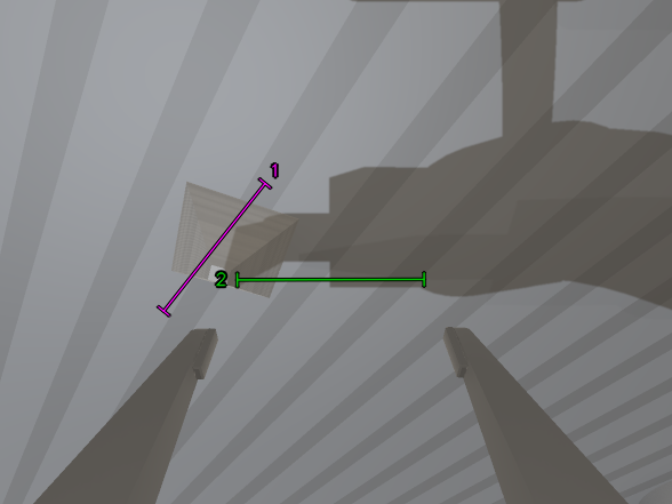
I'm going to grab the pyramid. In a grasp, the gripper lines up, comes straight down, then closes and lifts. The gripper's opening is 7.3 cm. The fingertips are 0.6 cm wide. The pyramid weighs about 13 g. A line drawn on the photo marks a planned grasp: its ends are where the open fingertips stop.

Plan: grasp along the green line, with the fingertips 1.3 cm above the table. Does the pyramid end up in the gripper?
No.
